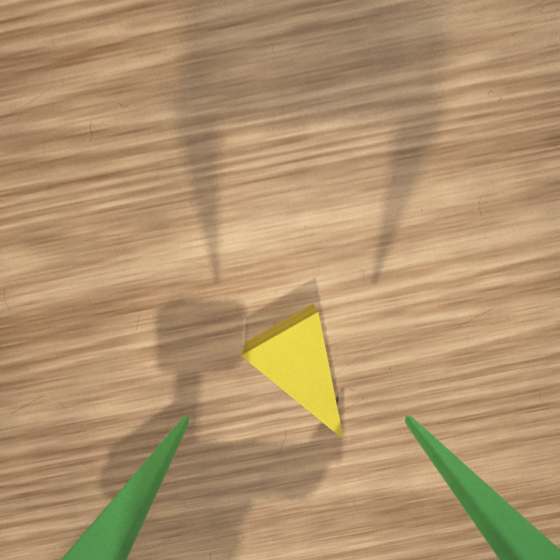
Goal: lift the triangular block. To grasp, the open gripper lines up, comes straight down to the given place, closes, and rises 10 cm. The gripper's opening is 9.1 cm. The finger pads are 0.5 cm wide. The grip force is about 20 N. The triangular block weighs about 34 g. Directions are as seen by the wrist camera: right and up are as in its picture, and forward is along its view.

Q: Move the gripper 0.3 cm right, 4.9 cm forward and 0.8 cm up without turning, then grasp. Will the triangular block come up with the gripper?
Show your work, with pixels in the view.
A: Open fingertips: (221, 364) and (372, 364)
Their height above the table: 1.1 cm
Way in: clear.
The fingers overlap it by 1.0 cm from their tips.
Width at the pads: 3.9 cm
Once gripped, the pads press on it about 20° from head-on.
Weight: about 34 g
Center of mass: (300, 362), 0.5 cm horizontally from the middle of where it's gripped
The pads can hold that.
Answer: Yes.

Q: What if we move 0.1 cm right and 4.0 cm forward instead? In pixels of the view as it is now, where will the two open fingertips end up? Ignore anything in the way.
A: (214, 383) and (374, 383)
